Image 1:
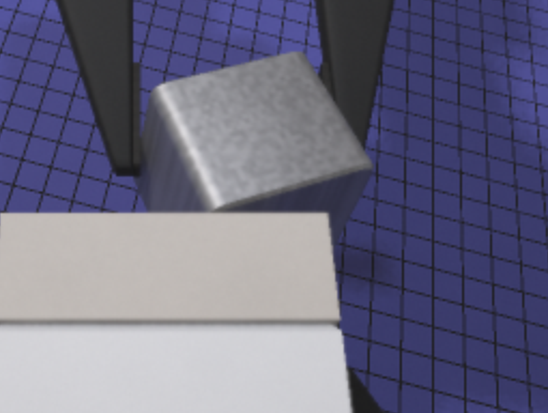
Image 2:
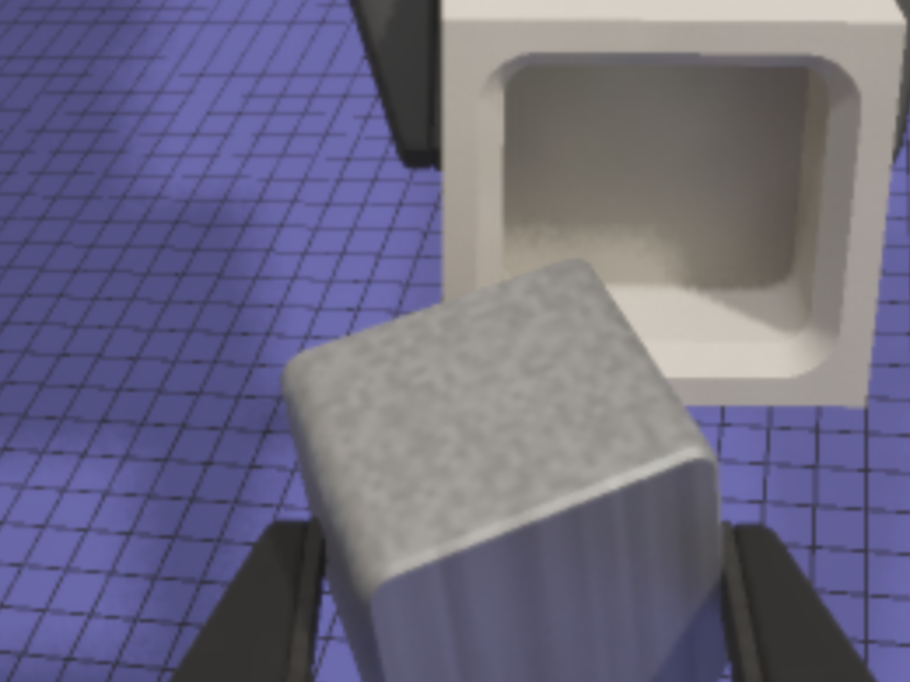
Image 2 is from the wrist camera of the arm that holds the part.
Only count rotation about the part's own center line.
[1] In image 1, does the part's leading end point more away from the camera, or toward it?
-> Toward

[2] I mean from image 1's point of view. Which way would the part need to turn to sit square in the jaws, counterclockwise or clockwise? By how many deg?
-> 7° counterclockwise

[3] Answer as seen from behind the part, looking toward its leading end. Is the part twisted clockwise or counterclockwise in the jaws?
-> Counterclockwise

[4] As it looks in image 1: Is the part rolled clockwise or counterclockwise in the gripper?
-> Clockwise

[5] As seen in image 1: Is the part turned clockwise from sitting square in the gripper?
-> Yes
